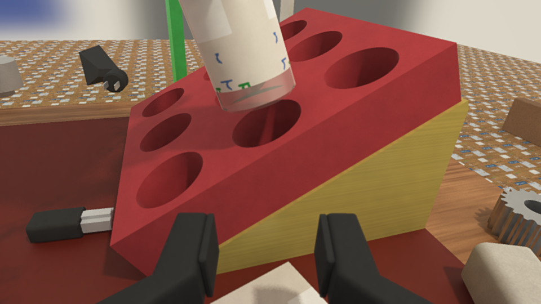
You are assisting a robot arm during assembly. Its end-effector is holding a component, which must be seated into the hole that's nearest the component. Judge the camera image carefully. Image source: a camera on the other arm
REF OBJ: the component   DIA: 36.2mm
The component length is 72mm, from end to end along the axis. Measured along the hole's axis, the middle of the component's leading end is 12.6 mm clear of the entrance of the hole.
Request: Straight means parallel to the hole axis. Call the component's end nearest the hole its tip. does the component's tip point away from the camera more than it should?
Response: no
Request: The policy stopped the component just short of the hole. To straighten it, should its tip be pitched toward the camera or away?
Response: Its tip should be pitched away from the camera.
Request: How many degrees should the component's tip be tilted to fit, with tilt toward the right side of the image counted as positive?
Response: 8°
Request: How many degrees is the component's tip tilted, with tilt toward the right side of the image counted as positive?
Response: -8°
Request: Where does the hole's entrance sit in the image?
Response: (265, 121)
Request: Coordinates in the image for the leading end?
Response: (259, 98)
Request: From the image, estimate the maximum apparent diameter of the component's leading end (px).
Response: 68
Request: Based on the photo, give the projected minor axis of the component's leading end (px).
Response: 18
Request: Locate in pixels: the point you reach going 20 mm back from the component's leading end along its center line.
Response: (245, 56)
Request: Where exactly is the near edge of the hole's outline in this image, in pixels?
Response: (274, 140)
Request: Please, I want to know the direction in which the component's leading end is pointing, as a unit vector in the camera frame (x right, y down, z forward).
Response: [0.30, 0.86, 0.42]
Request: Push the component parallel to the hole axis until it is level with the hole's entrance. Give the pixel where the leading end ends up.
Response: (270, 119)
